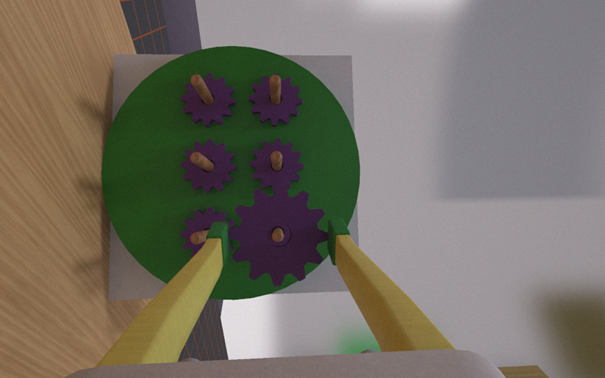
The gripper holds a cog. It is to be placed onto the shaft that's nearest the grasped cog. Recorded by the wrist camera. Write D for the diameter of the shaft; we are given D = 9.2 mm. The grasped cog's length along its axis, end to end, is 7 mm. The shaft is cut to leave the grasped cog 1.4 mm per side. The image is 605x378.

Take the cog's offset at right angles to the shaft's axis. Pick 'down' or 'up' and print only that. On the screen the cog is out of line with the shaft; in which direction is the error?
up

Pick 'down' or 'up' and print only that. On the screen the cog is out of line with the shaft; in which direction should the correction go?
down
